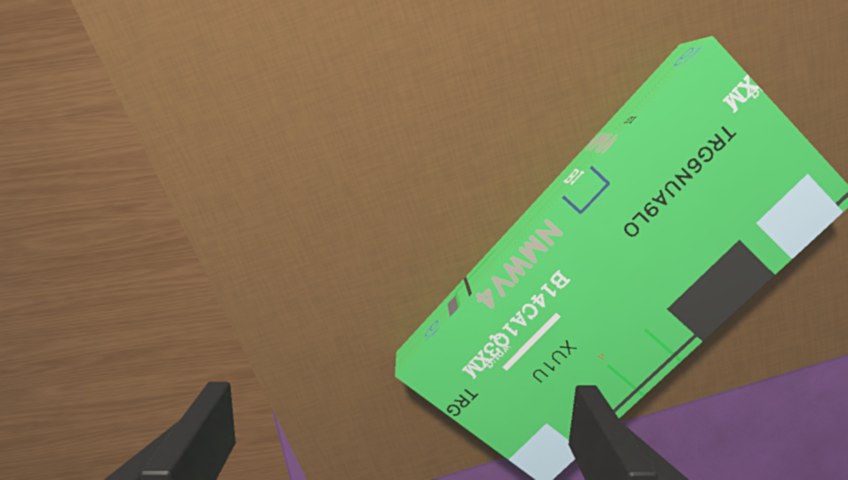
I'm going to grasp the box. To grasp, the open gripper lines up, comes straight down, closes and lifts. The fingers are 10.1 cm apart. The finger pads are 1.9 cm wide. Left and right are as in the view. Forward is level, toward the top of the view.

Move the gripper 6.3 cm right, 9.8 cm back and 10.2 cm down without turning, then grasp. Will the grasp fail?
Yes.

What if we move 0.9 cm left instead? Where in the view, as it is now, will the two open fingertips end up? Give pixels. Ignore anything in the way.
[201, 413] and [540, 416]

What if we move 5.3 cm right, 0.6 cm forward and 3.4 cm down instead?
[412, 339] and [682, 342]

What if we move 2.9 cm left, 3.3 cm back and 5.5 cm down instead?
[219, 401] and [456, 403]

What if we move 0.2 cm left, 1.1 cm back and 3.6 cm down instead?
[266, 379] and [533, 381]

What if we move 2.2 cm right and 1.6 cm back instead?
[310, 456] and [635, 457]

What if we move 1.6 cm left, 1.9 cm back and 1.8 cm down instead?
[210, 430] and [503, 432]
